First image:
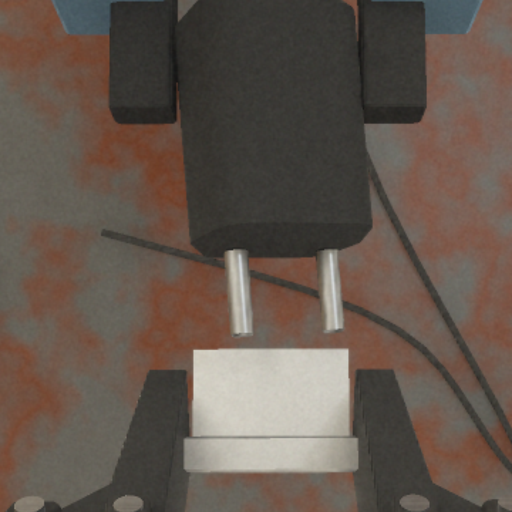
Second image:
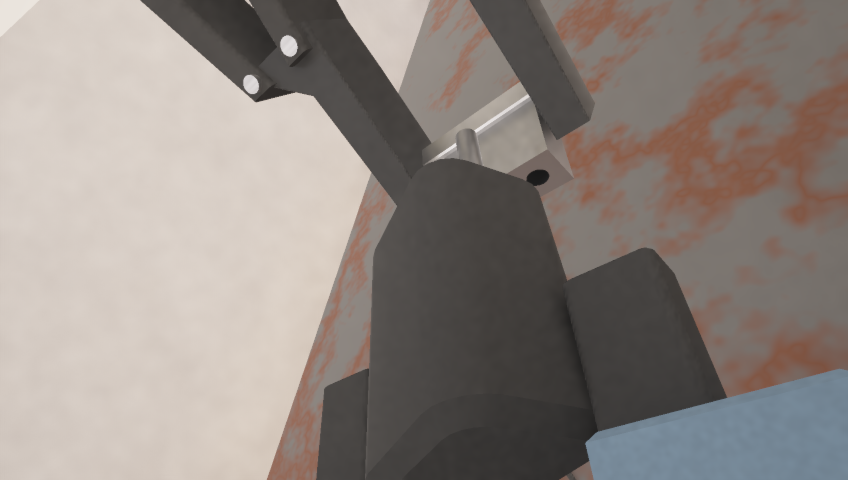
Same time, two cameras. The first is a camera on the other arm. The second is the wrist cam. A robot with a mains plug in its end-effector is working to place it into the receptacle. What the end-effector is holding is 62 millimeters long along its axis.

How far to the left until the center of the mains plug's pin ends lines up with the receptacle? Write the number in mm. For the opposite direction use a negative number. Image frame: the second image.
-11.2
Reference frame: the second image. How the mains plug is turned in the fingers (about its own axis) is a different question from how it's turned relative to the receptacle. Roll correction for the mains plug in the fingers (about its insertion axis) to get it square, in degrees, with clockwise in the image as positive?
25°
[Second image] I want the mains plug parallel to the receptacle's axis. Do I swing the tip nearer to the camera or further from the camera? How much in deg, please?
Nearer, 6 deg
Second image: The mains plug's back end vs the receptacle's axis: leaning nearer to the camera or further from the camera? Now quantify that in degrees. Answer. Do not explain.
Nearer, 6 deg
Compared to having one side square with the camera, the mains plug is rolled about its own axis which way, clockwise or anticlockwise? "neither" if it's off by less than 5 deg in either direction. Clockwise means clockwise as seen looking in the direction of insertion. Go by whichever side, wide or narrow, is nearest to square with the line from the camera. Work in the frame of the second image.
Clockwise
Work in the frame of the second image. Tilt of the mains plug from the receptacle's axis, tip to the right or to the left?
Left
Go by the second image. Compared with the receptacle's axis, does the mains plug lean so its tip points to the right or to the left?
Left
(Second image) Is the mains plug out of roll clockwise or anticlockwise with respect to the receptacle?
Anticlockwise
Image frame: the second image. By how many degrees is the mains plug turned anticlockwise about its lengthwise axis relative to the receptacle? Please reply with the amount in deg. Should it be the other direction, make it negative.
+25
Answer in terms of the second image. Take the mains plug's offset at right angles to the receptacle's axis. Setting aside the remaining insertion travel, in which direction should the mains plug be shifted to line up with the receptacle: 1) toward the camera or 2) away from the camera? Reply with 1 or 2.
2
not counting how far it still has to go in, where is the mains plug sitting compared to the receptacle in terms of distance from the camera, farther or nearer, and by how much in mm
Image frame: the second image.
nearer, 12.1 mm
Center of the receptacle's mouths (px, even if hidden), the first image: (270, 353)
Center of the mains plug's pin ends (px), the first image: (289, 334)
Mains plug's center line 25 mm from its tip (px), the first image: (278, 201)
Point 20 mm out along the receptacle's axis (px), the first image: (270, 256)
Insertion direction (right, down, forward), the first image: [0.00, 0.99, -0.11]
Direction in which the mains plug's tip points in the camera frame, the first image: [0.08, 1.00, -0.03]
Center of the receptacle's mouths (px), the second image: (501, 198)
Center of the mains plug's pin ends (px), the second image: (445, 172)
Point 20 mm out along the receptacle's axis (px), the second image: (515, 270)
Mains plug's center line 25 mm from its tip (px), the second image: (456, 259)
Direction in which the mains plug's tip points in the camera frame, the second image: [-0.05, -0.71, 0.70]
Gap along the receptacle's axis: 1.3 mm
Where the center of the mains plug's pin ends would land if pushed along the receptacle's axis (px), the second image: (445, 167)
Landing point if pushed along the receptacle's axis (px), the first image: (289, 341)
